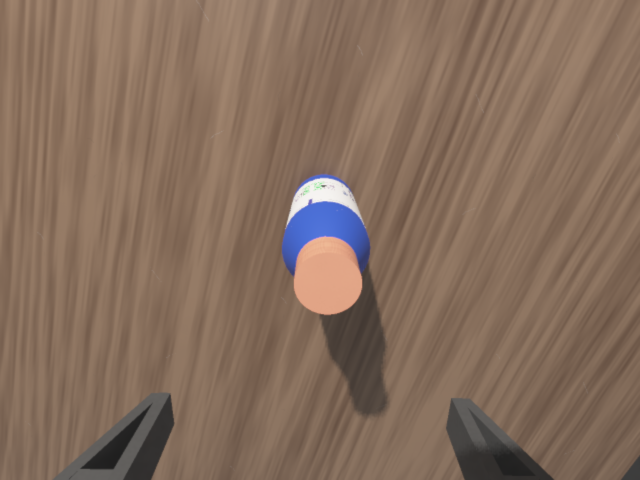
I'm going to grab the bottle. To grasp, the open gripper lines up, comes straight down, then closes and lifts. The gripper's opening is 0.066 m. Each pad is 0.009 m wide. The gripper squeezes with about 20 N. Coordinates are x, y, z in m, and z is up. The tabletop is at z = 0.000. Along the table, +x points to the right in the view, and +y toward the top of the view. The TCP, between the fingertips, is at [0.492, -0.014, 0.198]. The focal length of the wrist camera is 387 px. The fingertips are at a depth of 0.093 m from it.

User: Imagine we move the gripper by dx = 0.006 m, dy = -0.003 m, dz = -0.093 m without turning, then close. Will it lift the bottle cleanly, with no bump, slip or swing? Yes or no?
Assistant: Yes

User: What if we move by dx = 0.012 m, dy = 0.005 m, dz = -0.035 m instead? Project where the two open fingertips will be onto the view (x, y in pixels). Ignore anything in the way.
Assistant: [245, 313] and [451, 317]

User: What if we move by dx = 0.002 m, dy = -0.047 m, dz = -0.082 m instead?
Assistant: [250, 357] and [387, 359]

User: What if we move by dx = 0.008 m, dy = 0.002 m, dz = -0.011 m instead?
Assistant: [218, 372] and [467, 376]
